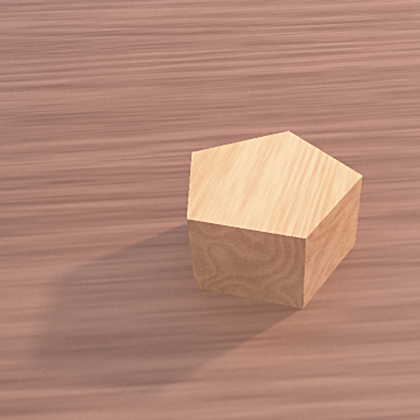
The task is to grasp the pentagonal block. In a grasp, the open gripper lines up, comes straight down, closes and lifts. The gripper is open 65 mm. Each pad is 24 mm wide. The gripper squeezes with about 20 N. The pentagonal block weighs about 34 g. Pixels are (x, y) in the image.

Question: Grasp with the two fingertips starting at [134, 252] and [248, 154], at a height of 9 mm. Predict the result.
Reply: It slips out as the fingers close.
